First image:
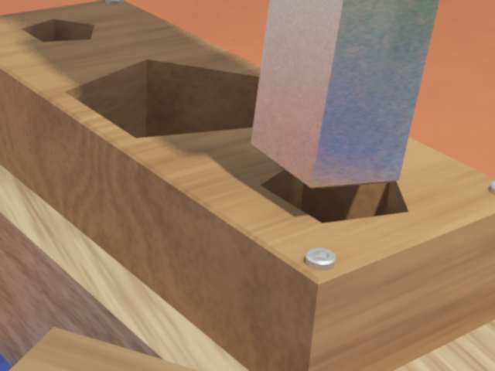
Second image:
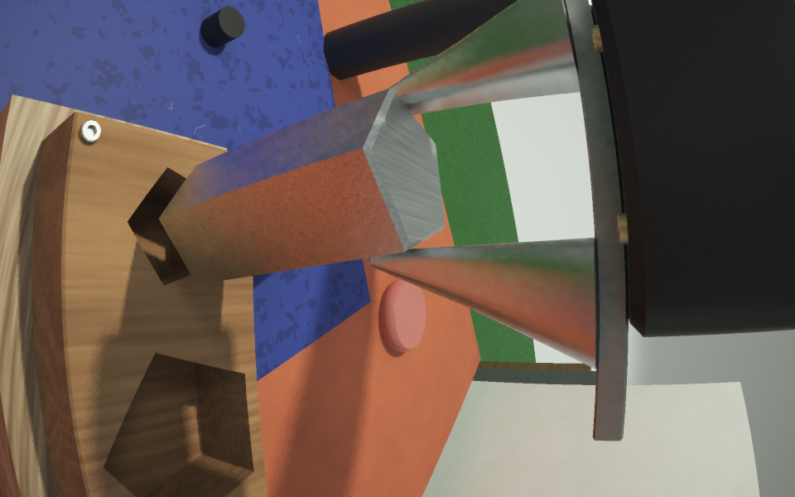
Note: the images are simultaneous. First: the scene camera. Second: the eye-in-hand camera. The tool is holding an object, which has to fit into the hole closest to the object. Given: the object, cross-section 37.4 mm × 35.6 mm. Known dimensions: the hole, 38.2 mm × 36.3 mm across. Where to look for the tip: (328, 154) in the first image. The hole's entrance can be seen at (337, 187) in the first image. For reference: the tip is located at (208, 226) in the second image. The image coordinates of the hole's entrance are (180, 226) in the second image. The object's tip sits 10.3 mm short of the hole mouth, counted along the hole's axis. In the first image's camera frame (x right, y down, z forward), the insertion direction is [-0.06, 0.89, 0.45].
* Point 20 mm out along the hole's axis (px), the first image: (346, 116)
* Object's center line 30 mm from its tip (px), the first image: (348, 43)
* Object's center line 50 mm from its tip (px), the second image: (332, 191)
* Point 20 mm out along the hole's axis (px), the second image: (216, 220)
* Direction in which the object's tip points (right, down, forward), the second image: [-0.88, 0.13, 0.46]
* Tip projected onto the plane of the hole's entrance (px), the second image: (190, 229)
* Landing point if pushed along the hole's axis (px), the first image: (324, 191)

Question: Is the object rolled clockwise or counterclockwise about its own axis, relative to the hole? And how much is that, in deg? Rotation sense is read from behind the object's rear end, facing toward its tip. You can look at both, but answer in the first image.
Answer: Clockwise, 1°

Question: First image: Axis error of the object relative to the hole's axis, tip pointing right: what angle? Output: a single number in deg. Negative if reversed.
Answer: -3

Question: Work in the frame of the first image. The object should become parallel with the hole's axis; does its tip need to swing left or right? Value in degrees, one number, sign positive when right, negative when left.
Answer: +3

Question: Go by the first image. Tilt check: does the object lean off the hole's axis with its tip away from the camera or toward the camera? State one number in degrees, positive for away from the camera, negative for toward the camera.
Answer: +4

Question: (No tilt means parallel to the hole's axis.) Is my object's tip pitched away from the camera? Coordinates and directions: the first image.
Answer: Yes.

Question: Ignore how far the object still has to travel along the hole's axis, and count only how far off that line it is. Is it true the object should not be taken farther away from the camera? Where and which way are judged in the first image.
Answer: No
